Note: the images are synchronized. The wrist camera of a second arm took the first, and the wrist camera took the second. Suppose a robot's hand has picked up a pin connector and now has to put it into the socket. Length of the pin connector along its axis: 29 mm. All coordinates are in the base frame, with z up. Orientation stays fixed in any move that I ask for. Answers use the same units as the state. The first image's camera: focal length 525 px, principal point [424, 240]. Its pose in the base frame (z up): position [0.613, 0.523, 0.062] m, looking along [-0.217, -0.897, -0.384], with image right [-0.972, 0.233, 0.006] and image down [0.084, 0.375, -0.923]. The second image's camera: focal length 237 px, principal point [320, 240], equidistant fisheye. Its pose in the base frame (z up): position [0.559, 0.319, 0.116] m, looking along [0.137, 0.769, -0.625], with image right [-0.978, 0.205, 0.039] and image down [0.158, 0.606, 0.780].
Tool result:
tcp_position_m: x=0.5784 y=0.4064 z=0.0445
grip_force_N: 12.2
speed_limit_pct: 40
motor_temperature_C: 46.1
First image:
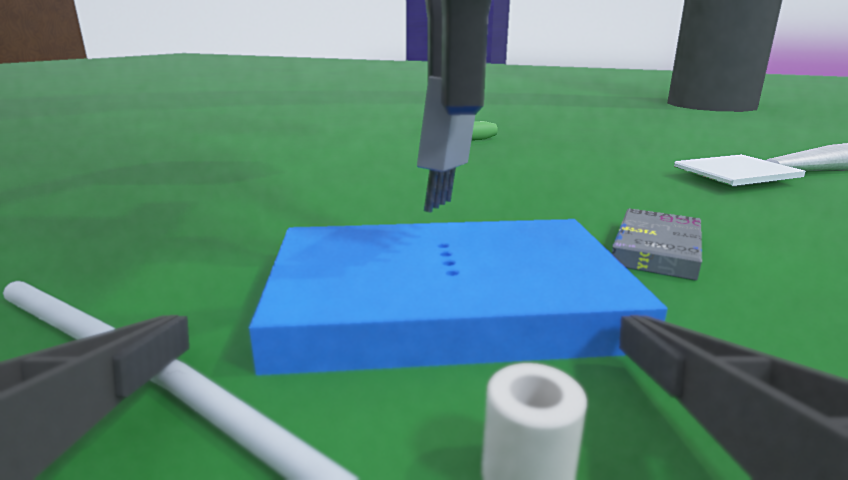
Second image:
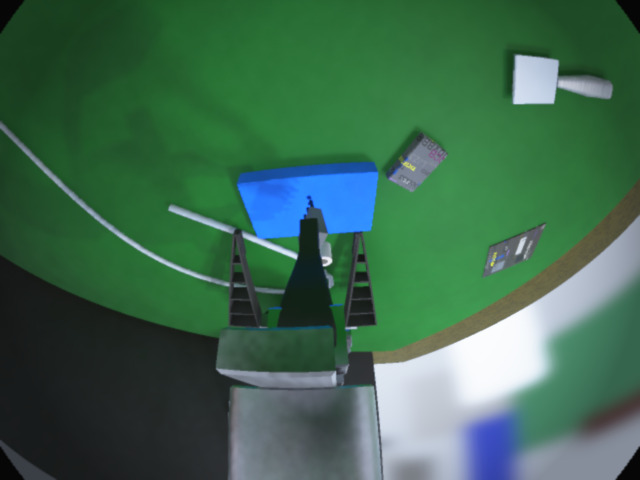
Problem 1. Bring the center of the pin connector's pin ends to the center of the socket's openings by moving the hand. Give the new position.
x=0.5778 y=0.4131 z=0.0338
